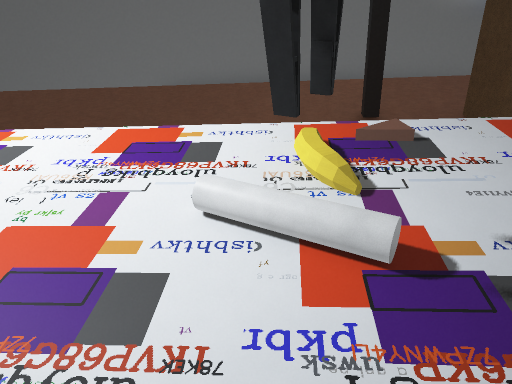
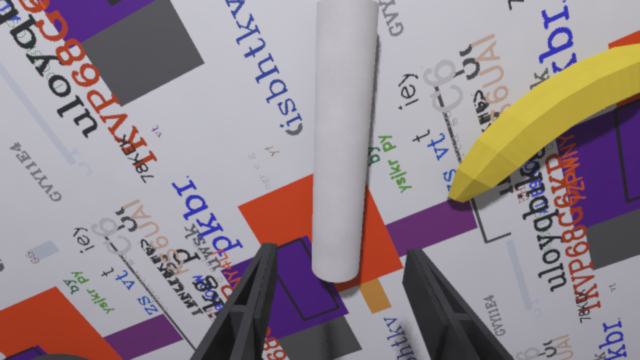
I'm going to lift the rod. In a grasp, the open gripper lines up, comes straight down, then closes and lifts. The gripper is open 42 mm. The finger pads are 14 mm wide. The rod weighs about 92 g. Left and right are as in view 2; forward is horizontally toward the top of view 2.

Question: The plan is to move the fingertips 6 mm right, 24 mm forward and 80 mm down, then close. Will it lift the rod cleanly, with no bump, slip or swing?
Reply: Yes

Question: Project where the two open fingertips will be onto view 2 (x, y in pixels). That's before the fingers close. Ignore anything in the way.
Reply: [304, 136] and [382, 140]
